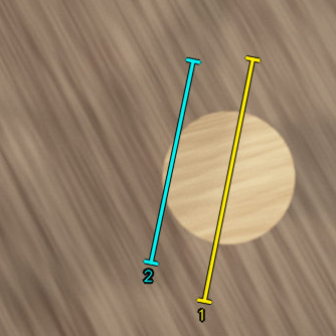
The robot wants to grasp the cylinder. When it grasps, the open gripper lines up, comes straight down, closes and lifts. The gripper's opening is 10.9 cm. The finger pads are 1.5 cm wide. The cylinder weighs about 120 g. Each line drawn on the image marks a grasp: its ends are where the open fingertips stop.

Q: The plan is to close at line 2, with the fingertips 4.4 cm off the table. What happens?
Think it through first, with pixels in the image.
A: Open fingertips: (151, 262) and (193, 61)
Way in: clear.
The fingers overlap it by 2.9 cm from their tips.
They meet a corner or a slope.
That's too steep for friction to hold.
Answer: It slips out as the fingers close.
